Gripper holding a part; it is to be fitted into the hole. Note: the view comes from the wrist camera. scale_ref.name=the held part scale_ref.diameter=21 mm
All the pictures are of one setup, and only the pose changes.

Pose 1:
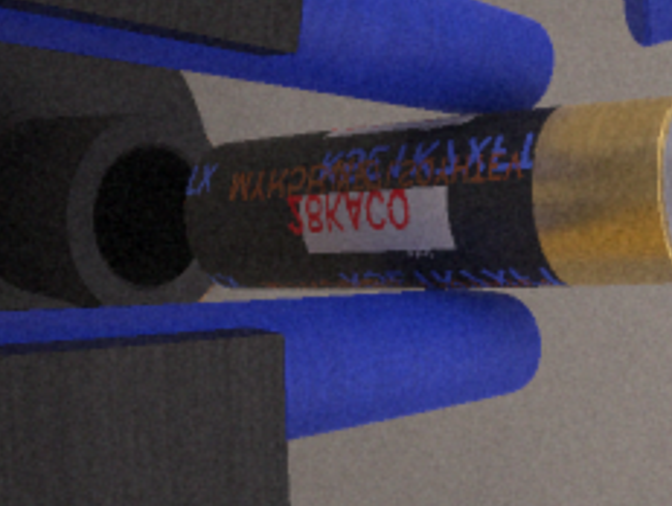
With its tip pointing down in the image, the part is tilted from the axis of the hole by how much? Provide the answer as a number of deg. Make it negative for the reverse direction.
6
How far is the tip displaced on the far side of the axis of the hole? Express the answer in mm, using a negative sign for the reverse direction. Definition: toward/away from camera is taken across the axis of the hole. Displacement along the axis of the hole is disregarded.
-2
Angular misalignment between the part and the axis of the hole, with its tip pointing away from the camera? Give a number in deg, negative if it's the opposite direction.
-8
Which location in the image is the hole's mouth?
(154, 217)
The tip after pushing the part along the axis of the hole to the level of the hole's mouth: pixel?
(146, 208)

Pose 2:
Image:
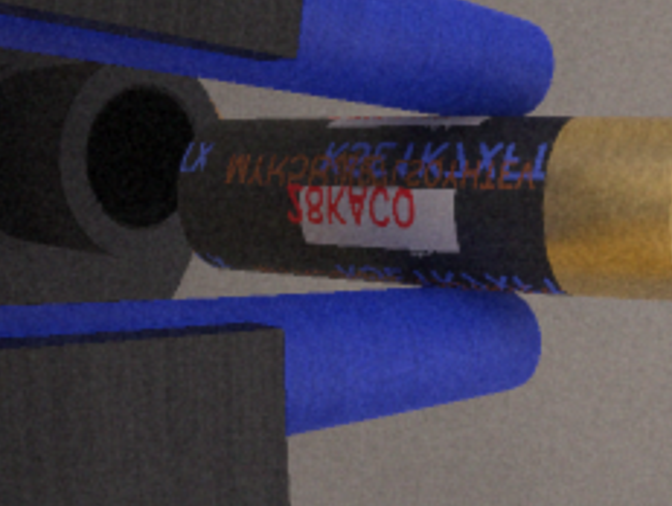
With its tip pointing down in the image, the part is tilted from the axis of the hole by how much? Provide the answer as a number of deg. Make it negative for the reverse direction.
1
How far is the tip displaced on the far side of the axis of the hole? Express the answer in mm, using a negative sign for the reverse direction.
-4
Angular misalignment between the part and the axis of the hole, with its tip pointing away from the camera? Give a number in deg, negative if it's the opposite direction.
-11
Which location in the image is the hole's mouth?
(146, 157)
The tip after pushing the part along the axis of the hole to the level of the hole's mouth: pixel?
(127, 188)

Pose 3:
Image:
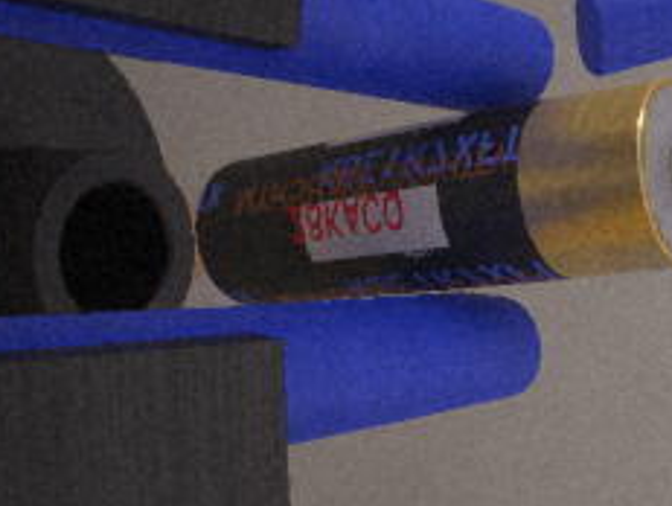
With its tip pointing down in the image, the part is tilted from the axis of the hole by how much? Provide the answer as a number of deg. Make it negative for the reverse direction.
9
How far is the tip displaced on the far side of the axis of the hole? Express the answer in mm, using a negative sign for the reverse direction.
3
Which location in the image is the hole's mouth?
(118, 252)
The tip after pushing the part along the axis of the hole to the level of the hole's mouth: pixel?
(135, 221)

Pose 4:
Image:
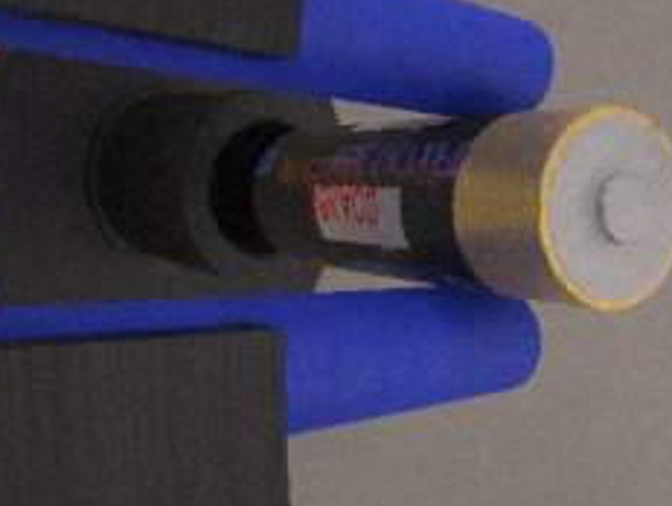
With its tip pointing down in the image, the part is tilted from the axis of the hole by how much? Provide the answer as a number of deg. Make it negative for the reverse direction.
2
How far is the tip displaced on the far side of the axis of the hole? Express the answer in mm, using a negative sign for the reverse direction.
-2
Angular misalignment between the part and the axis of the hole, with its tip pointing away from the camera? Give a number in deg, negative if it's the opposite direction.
6
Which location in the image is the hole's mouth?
(269, 189)
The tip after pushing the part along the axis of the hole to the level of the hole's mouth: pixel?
(260, 188)

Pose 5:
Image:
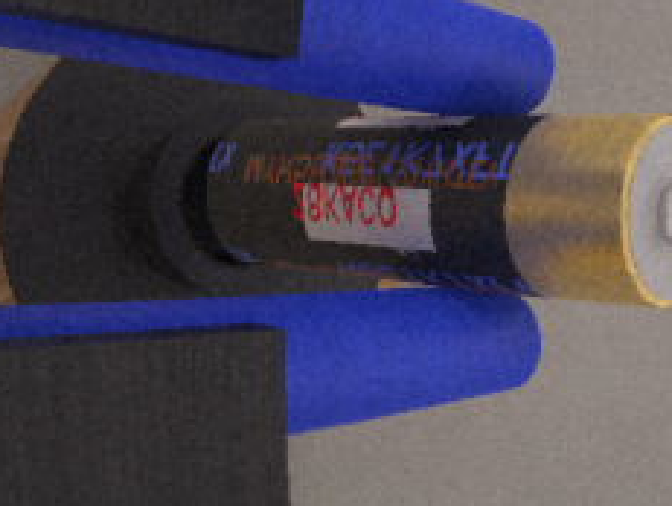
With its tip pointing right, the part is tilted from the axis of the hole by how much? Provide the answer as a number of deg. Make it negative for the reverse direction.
-24
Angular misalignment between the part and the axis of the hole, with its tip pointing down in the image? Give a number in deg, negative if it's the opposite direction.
-3
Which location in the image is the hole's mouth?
(243, 199)
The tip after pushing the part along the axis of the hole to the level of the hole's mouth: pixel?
(225, 198)

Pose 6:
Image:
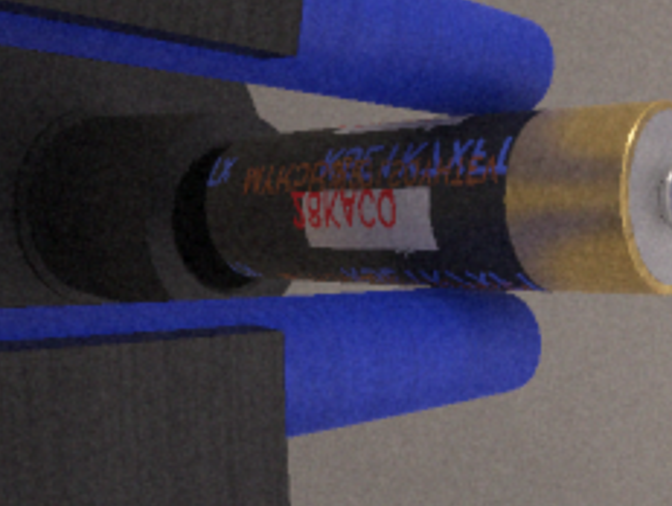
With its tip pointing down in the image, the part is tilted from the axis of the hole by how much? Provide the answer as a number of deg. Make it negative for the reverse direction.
3
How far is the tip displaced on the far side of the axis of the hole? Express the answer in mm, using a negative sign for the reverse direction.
-4
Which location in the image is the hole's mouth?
(232, 218)
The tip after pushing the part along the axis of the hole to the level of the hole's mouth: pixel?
(215, 203)
